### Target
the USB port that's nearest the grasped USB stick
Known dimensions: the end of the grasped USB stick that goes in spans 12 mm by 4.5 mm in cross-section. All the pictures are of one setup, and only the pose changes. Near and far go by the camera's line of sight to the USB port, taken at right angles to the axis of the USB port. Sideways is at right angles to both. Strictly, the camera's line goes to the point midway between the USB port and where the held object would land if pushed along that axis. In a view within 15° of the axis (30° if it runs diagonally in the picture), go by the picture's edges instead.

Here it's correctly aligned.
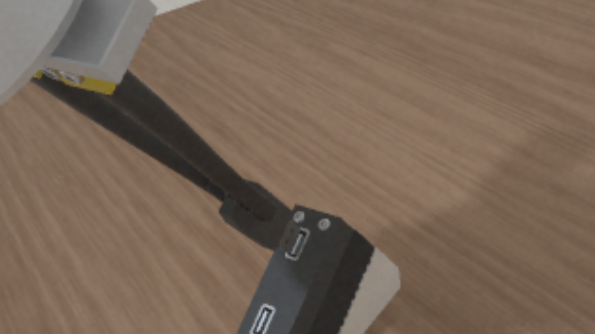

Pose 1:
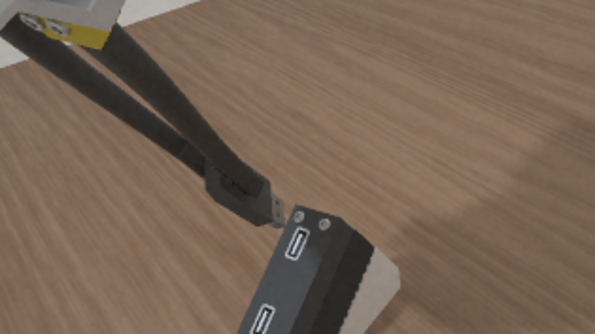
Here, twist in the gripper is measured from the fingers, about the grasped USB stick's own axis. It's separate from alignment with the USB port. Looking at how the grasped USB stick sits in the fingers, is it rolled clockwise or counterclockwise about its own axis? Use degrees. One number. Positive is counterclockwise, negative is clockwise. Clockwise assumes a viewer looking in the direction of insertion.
31
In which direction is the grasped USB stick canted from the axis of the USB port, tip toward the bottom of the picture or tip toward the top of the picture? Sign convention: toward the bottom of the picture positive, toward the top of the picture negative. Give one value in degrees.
-3
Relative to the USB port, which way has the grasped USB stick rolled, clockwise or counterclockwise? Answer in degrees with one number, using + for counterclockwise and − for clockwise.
30
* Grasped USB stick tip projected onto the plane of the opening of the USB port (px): (302, 232)
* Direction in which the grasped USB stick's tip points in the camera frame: [0.40, 0.26, 0.88]

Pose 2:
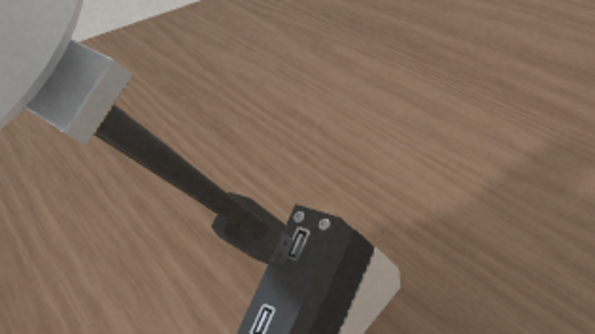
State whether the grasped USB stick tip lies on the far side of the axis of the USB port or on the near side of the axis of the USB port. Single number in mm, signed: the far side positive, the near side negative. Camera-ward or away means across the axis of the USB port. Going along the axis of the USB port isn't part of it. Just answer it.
1.7
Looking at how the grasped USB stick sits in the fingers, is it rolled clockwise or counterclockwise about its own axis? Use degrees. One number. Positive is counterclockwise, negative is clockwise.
10
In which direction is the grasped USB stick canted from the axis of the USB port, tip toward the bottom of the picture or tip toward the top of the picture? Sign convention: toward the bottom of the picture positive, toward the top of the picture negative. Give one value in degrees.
0
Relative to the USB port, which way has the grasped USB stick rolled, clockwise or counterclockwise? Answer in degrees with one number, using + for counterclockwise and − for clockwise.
0
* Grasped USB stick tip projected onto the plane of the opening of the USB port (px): (286, 253)
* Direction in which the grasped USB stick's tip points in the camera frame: [0.38, 0.29, 0.88]
